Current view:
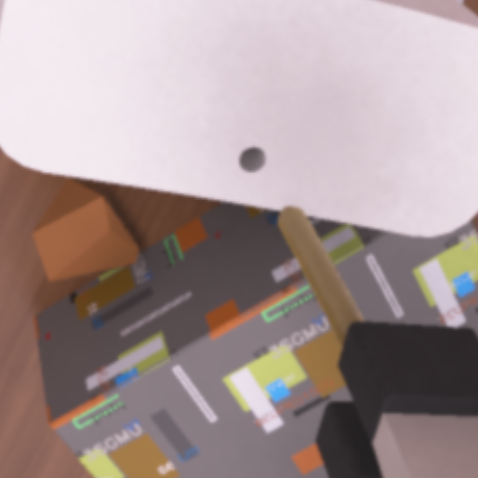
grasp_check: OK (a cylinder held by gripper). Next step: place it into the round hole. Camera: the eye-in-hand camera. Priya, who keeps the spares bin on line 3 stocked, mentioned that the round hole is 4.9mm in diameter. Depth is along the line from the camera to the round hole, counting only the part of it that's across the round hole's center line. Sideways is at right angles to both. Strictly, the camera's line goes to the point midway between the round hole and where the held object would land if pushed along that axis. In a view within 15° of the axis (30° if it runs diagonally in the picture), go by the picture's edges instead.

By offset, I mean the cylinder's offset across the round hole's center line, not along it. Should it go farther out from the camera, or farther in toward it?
Farther in toward the camera, 1 mm.
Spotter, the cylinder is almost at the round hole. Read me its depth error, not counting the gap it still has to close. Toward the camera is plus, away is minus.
-1 mm
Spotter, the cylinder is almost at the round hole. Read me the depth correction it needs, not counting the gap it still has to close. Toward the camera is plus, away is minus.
+1 mm
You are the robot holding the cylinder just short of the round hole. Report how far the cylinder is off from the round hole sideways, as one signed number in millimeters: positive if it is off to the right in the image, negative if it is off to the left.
+1 mm
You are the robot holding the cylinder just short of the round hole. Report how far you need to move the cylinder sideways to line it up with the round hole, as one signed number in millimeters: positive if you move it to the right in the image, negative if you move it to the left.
-1 mm
